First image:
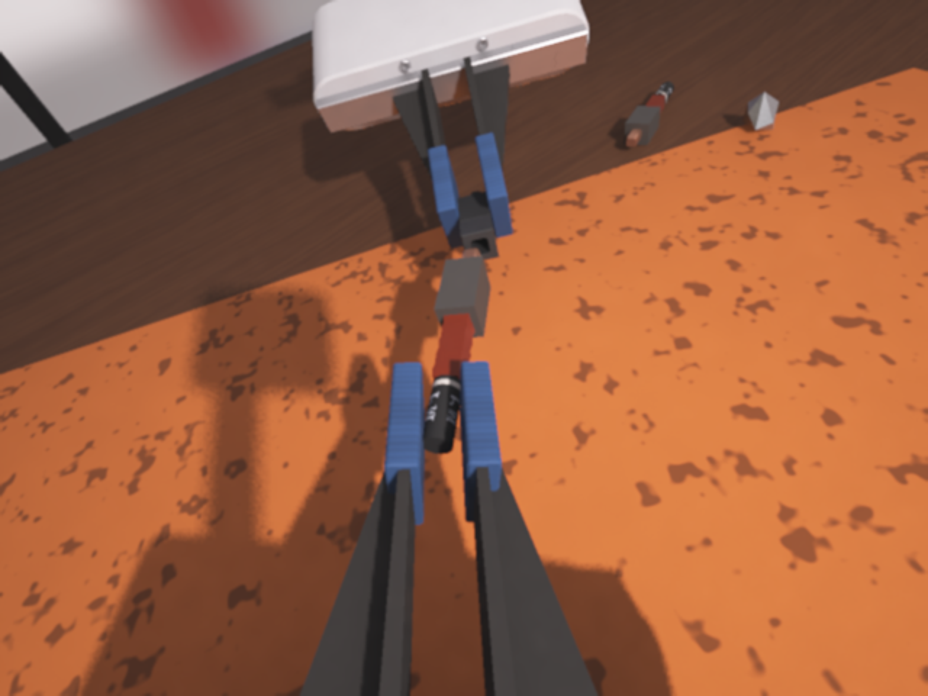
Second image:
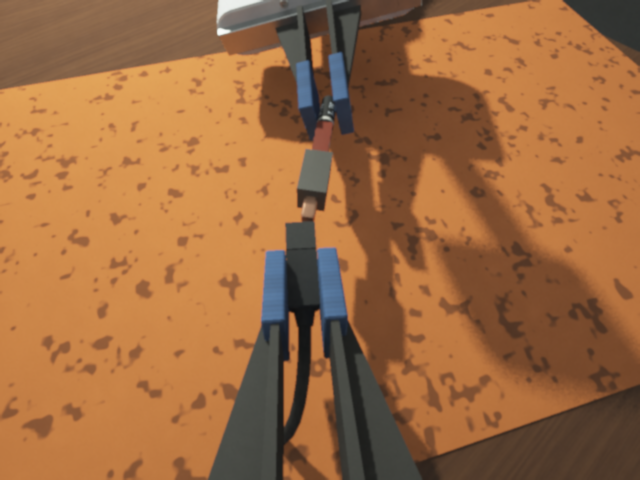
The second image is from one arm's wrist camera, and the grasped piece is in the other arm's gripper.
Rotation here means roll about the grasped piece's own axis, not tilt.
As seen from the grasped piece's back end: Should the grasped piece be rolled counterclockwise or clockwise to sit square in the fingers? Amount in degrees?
clockwise, 15.6°
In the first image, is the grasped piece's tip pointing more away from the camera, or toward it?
away
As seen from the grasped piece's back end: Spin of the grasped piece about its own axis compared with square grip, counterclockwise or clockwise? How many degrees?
counterclockwise, 15.6°
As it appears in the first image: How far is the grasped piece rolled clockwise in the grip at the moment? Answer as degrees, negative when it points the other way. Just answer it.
-15.6
